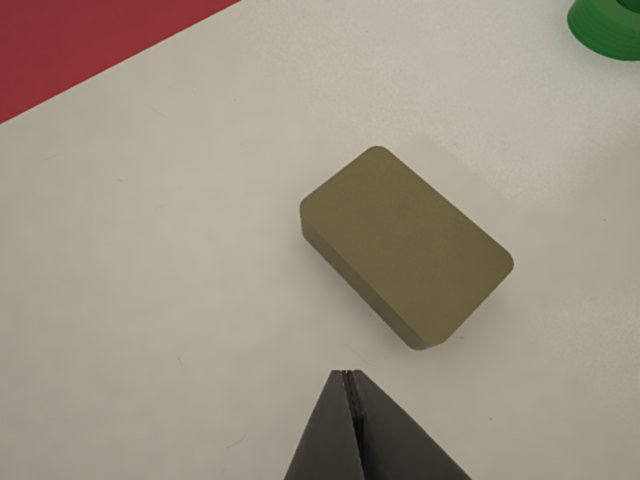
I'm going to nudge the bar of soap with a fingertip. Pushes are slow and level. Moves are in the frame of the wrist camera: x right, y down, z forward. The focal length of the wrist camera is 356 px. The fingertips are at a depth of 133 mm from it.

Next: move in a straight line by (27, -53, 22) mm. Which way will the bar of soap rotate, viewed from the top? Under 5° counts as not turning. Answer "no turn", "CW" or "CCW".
CCW
